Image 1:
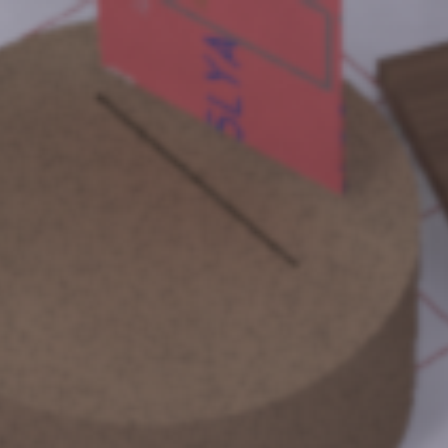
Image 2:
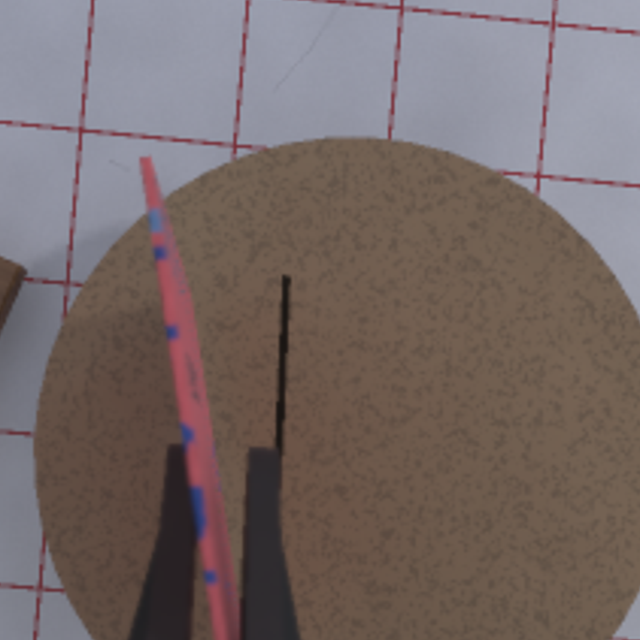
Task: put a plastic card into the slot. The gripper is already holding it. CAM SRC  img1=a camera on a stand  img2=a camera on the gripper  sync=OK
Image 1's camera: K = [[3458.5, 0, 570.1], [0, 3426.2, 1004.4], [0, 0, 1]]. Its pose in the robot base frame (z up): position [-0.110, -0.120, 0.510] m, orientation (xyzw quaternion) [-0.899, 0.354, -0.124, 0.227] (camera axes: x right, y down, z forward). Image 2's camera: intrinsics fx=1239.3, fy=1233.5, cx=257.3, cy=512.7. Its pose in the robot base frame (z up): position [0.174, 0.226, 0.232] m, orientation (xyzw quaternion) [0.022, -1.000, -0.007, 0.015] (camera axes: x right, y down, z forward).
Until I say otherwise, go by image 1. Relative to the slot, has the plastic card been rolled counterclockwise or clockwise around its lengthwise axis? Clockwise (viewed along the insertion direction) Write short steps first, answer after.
Across its tip, its midline runs from (109, 68) to (336, 191)
Matched to the slot, that would run from (128, 53) to (317, 206)
So it's rolled about 11° counterclockwise
Answer: counterclockwise
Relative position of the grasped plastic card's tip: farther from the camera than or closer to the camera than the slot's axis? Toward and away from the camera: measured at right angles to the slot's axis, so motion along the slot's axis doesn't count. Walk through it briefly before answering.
Tip at (221, 129), slot at (196, 179)
Gap along the axis ≈ 3.6 mm
Pushed straight in, it lands at (222, 143)
Its miss has a component of 36.2 px farther from the camera
Scale that way ≈ 4.13 px/mm
Offset = 36.2 / 4.13 = 8.8 mm
Answer: farther
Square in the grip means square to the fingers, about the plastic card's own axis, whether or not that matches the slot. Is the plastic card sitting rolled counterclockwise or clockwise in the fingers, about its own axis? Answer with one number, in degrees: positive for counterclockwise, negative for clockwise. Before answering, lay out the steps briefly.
Across its tip, its midline runs from (109, 68) to (336, 191)
Square in the fingers, that would run from (128, 53) to (317, 206)
So it's rolled about 11° counterclockwise
Answer: +11
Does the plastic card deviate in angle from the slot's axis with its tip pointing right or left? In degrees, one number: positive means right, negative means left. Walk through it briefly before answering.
Tip at (221, 129)
20 mm back along its center line: (217, 44)
If it were straight, that would be at (219, 47)
The difference has a component of 1.6 px left
At about 5.77 px/mm, that's 1.6 / 5.77 = 0.3 mm
Its tail end leans asin(0.3 / 20) = 1° that way, so its tip points right
Answer: +1
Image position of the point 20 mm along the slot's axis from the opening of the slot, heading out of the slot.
(192, 99)
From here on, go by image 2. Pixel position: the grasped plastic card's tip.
(215, 475)
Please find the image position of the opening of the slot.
(278, 454)
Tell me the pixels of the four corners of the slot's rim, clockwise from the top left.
(282, 282), (290, 282), (275, 625), (266, 625)
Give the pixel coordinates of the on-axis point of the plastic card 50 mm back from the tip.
(208, 483)
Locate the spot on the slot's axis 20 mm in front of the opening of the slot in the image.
(285, 449)
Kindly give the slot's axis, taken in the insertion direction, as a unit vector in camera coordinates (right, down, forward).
[-0.03, -0.02, 1.00]
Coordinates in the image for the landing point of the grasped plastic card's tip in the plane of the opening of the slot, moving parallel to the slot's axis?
(216, 475)
